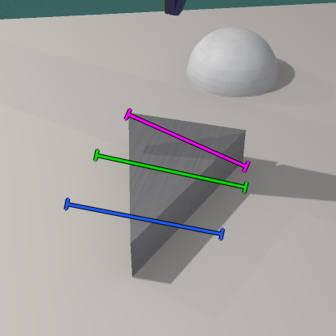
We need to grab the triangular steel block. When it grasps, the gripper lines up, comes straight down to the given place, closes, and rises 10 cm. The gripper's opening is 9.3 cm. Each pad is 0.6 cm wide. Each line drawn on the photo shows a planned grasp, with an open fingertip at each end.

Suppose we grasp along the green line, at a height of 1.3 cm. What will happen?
It's held firmly, and lifts cleanly.
